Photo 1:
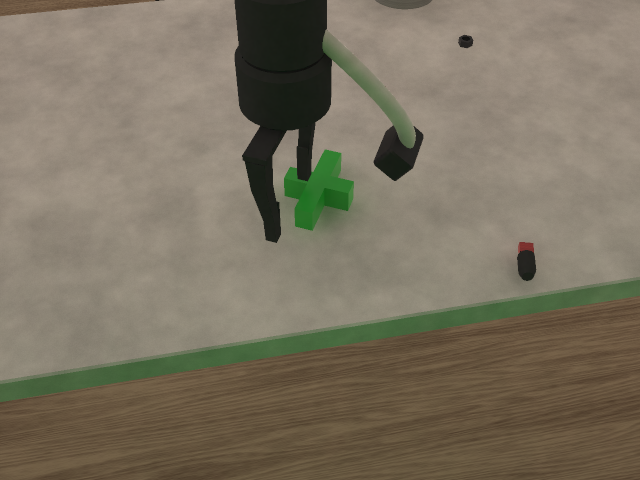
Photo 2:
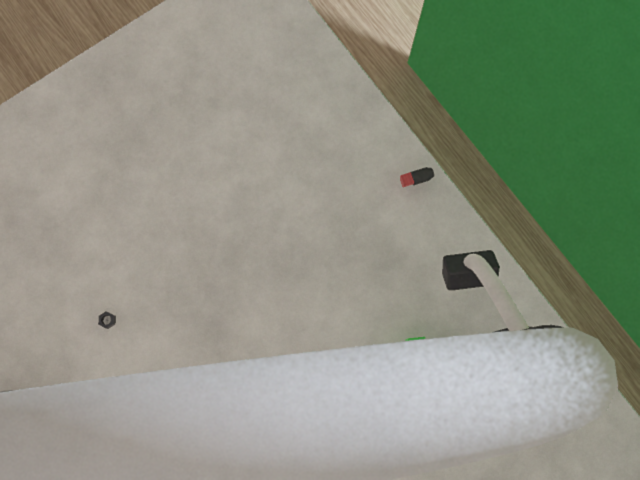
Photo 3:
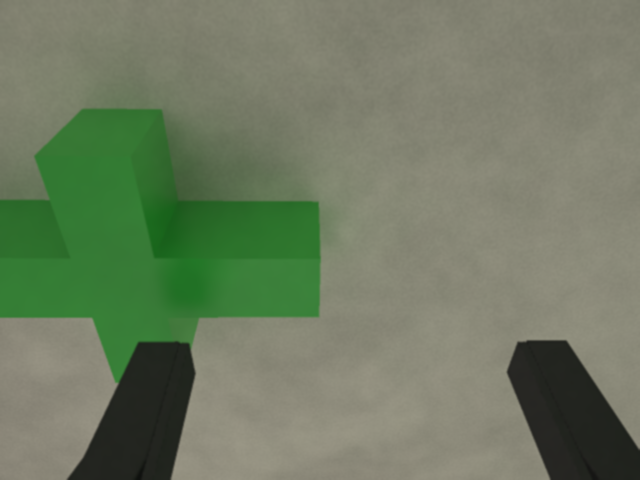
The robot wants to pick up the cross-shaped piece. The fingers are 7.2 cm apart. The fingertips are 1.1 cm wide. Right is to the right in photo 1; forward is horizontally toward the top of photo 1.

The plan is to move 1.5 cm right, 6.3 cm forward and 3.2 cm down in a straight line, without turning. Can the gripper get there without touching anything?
No.
